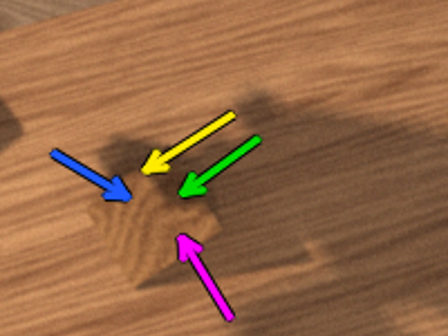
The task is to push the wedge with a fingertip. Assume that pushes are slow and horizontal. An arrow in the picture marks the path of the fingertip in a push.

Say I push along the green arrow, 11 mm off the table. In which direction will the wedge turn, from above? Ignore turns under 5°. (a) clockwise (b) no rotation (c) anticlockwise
b
